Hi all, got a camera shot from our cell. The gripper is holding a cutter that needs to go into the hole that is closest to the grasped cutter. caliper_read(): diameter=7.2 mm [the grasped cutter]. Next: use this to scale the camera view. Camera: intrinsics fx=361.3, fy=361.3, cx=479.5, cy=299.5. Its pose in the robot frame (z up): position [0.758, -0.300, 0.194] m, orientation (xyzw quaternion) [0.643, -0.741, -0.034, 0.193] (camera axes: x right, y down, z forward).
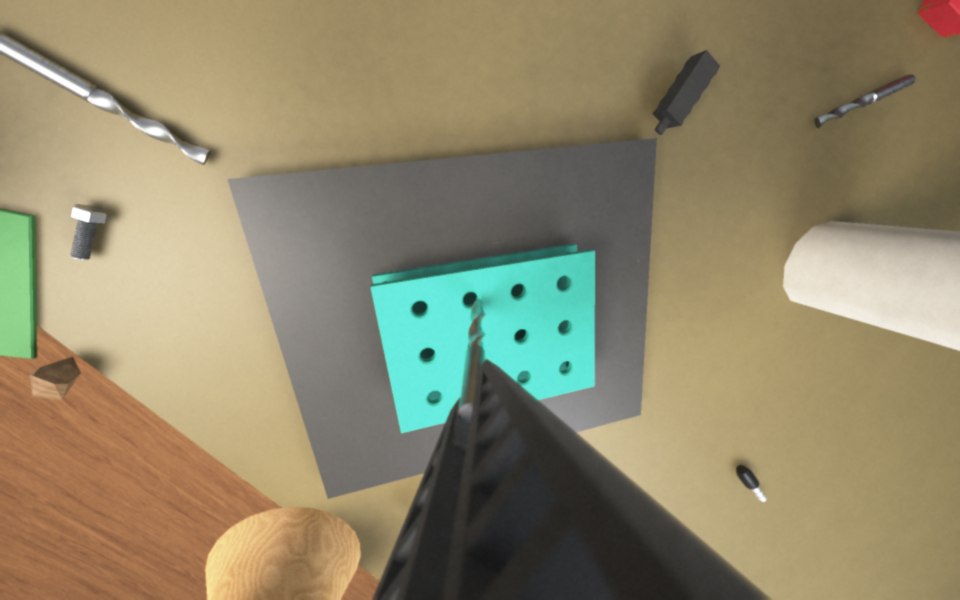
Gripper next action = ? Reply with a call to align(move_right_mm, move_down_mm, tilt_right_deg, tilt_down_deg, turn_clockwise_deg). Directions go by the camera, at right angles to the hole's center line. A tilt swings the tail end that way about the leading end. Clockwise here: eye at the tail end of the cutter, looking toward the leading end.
align(-3.0, -1.9, 16, -6, 0)
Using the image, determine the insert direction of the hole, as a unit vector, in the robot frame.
[0.00, 0.00, -1.00]
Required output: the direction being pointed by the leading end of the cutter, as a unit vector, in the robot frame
[0.08, -0.28, -0.96]
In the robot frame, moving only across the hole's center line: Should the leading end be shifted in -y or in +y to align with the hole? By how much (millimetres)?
2.8 mm +y
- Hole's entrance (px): (471,300)
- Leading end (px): (479,305)
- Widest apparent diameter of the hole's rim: 16 px
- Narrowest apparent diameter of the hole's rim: 15 px
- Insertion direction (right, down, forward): [-0.24, -0.30, 0.92]
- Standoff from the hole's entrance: 3.3 mm
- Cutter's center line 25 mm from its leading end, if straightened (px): (493,325)
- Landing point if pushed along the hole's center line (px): (477,303)
